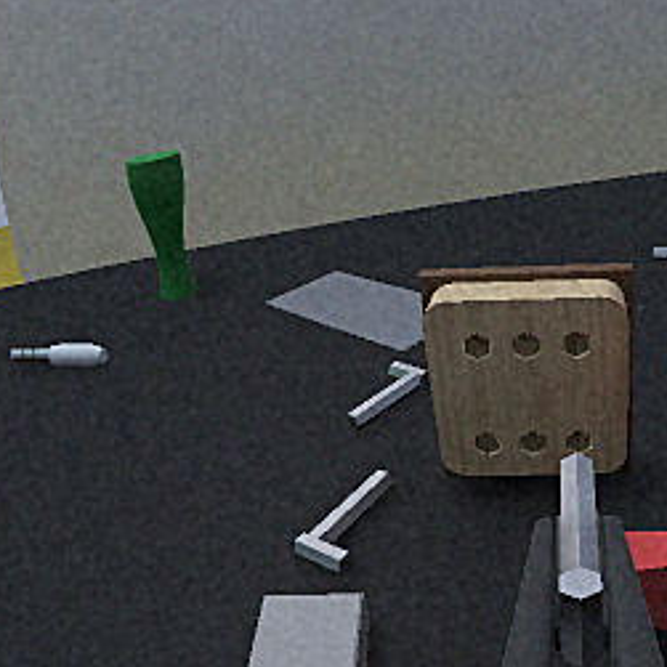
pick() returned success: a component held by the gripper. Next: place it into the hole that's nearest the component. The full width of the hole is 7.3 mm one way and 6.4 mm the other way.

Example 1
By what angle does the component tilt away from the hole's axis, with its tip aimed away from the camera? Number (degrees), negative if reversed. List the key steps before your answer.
If it were straight, the component would be seen about 38° from end-on
It's seen about 35° from end-on
Its tail end leans 38 - 35 = 3° toward the camera, so its tip points away from the camera
Answer: 3

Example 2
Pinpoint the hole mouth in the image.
(576, 344)

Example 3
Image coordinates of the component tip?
(576, 466)

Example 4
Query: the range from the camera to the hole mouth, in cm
17.5 cm

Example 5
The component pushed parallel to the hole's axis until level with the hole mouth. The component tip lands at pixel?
(574, 346)
